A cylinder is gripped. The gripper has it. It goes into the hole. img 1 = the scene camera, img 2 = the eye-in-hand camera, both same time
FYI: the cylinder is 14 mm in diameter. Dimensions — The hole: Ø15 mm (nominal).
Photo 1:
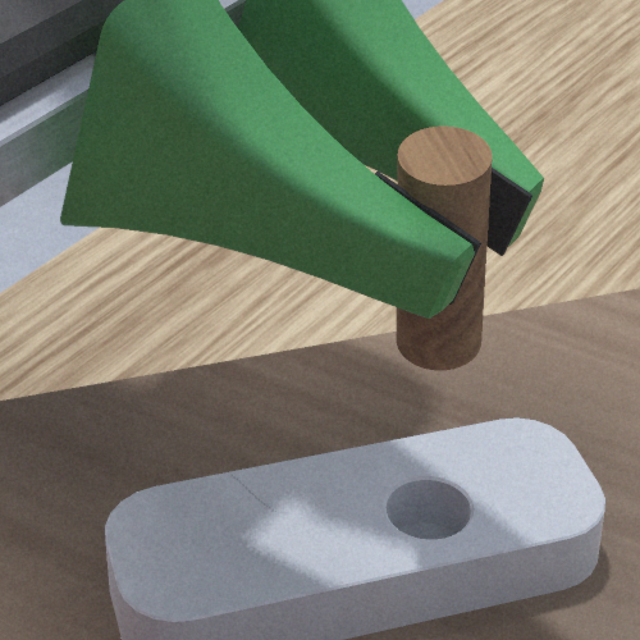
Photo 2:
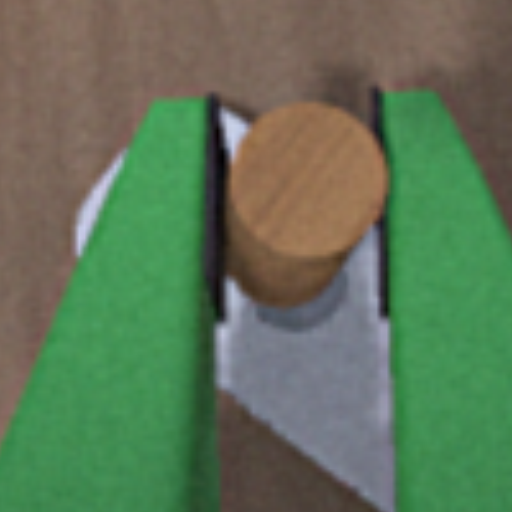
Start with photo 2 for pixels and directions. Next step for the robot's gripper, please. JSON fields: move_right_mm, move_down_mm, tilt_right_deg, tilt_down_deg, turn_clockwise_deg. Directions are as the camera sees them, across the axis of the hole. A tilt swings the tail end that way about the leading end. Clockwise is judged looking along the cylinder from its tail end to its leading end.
{"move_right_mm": -0.4, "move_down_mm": 0.2, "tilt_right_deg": -7, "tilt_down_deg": 3, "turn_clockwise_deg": 0}
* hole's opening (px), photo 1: (428, 507)
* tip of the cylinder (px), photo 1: (438, 339)
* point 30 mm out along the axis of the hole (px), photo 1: (436, 373)
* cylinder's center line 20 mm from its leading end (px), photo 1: (441, 248)
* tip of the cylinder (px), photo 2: (281, 249)
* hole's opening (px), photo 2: (295, 279)
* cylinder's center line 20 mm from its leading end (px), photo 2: (293, 217)
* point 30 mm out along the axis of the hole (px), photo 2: (282, 257)
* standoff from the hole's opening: 37 mm
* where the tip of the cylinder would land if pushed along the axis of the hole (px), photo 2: (298, 278)
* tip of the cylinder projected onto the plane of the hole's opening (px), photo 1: (428, 508)
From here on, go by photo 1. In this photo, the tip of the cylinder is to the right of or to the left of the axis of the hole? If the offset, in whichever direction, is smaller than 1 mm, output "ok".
ok
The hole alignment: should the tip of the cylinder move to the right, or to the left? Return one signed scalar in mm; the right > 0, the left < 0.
0
